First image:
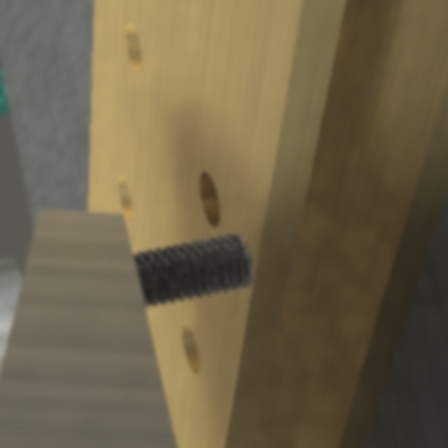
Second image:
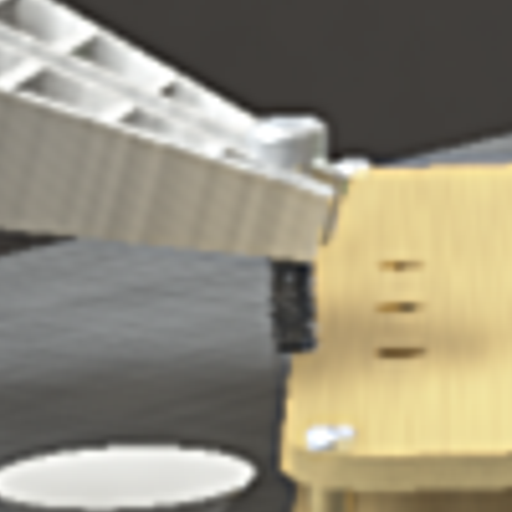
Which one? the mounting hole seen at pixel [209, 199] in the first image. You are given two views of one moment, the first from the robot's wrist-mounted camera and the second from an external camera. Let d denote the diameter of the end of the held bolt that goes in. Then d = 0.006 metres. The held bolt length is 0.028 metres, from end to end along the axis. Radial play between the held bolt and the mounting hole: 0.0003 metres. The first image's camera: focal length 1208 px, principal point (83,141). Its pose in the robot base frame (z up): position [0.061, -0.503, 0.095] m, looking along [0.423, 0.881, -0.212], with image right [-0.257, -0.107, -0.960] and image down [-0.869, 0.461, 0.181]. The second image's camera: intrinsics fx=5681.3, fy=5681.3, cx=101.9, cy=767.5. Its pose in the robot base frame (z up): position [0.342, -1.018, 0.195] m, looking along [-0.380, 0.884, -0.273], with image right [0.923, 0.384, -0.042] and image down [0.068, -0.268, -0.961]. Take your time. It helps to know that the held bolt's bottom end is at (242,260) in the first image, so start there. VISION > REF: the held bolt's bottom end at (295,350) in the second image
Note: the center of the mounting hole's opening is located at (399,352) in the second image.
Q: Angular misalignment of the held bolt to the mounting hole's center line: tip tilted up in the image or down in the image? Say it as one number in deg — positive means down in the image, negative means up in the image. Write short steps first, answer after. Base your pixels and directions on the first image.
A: Tip at (242,260)
20 mm back along its center line: (56,297)
If it were straight, that would be at (55,300)
The difference has a component of 3.4 px up in the image
At about 10.12 px/mm, that's 3.4 / 10.12 = 0.3 mm
Its tail end leans asin(0.3 / 20) = 1° that way, so its tip points down in the image
Final answer: 1

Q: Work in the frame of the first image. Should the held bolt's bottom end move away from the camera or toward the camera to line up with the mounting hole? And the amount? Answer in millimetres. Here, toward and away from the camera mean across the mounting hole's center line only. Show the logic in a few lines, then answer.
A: The first image: tip at (242,260), mounting hole at (209,199)
The second image: tip at (295,350), mounting hole at (399,352)
Let g be the gap along the axis, d the offset away from the first image's camera, and s the offset downward in the first image
s ≈ 7.1 mm
In the first image it looks -2.0 mm out along the axis: 0.95 g + 0.3 d - 0.01 s = -2.0
In the second image it looks -12.6 mm across the axis (right is positive): 0.64 d - 0.76 s = -12.6
Solving: g = 1.5 mm, d = -11.3 mm
Final answer: Away, 11.3 mm
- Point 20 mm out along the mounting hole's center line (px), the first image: (38,234)
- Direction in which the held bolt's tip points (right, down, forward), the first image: [0.96, -0.16, 0.25]
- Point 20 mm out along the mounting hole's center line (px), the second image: (395,189)
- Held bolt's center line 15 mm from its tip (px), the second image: (289,229)
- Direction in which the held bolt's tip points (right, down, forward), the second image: [0.05, 0.95, 0.31]
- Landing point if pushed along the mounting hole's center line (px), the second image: (295,362)
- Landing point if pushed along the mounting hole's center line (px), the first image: (255,257)

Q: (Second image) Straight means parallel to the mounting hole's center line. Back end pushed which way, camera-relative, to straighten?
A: Away from the camera.

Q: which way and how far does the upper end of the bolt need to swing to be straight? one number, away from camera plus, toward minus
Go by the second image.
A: +2°

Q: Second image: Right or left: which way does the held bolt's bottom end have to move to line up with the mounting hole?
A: Right
